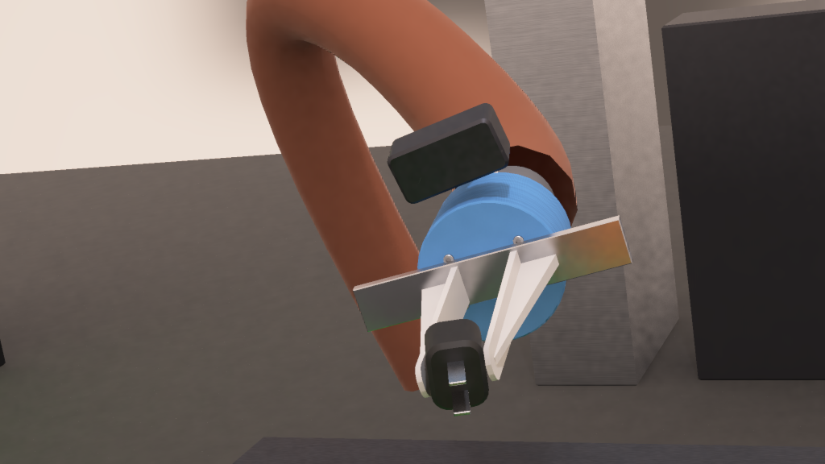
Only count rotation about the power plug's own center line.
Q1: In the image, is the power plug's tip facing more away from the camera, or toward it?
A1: Toward
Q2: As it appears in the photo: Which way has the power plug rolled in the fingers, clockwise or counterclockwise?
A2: Clockwise
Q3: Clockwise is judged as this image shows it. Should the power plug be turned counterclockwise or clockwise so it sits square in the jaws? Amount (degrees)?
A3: Counterclockwise, 11 degrees
